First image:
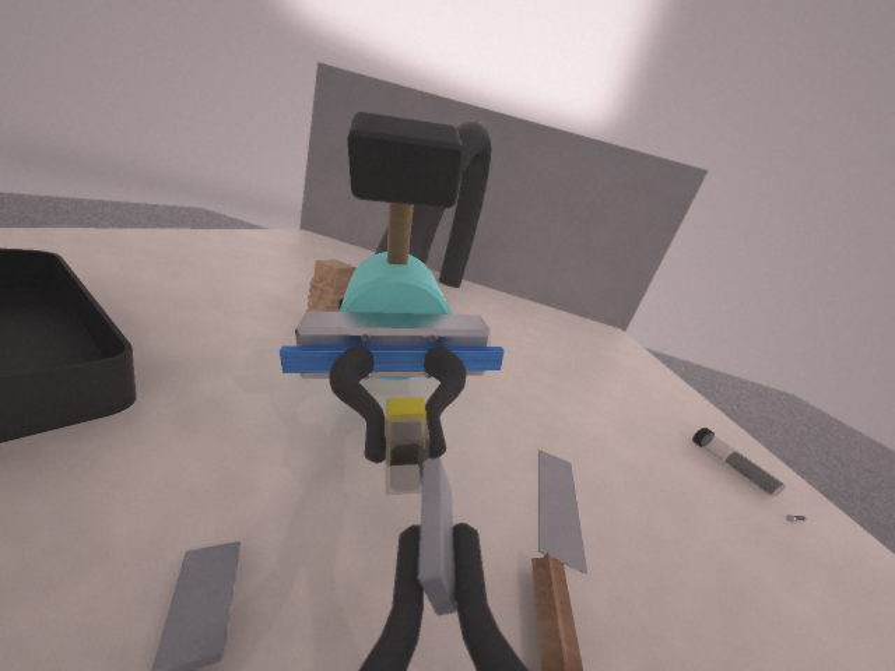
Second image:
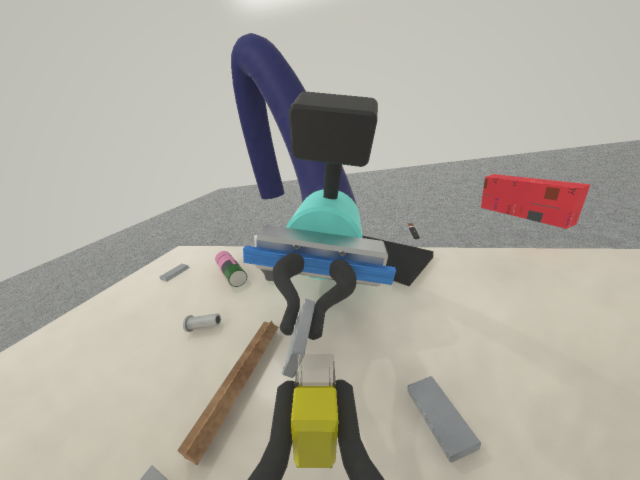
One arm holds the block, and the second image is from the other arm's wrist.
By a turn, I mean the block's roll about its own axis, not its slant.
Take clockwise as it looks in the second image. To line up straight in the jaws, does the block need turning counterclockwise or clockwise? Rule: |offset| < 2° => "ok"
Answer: counterclockwise
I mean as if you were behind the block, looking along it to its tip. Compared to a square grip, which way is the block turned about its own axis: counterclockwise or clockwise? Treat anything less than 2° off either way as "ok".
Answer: counterclockwise
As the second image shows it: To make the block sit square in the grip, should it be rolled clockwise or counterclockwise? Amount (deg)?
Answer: 13° counterclockwise
